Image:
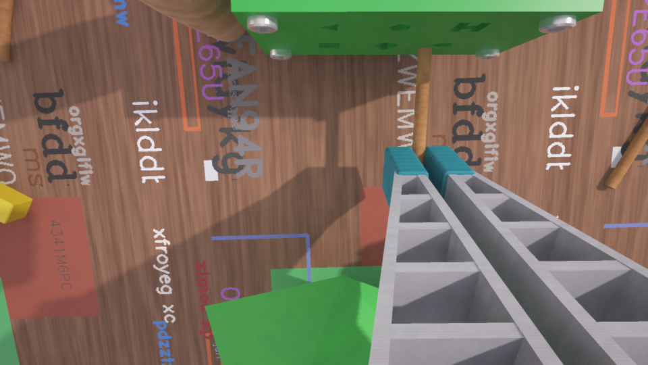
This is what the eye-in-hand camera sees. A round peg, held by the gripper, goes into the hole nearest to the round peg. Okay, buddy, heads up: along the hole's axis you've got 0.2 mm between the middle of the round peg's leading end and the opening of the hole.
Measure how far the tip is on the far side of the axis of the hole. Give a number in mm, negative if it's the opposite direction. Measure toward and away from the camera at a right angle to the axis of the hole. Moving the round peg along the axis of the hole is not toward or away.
2.1

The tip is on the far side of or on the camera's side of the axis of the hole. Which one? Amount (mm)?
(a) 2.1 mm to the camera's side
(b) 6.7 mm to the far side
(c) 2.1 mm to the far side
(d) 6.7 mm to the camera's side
c

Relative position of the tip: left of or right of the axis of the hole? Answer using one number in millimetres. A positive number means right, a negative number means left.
-4.9

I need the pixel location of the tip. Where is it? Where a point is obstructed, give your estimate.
(424, 49)

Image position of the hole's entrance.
(441, 45)

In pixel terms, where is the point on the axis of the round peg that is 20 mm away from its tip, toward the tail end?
(420, 114)

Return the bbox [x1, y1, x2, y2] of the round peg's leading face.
[418, 47, 431, 50]

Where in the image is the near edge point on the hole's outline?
(442, 43)

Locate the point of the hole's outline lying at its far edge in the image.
(441, 47)

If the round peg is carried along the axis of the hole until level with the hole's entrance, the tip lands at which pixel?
(424, 48)
